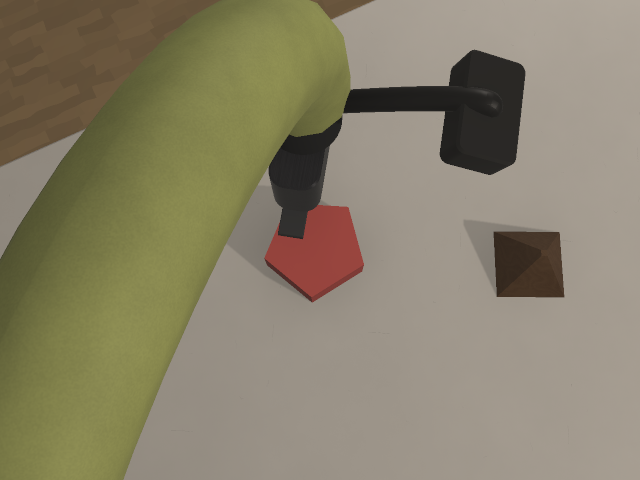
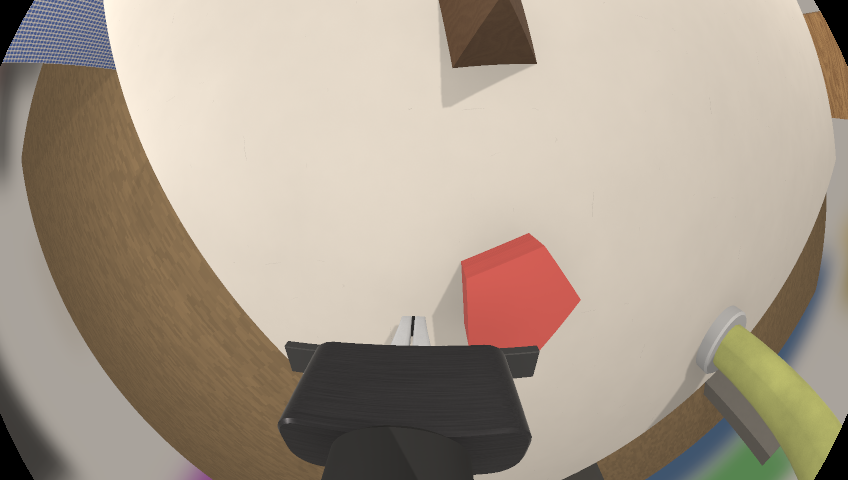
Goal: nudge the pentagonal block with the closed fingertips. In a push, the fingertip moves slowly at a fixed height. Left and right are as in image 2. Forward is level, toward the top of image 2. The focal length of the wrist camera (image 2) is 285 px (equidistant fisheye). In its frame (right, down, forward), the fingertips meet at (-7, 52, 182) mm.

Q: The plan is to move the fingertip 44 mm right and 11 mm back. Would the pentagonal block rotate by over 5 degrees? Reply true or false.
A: true

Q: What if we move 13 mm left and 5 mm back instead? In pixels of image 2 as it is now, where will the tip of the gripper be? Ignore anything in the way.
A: (394, 325)
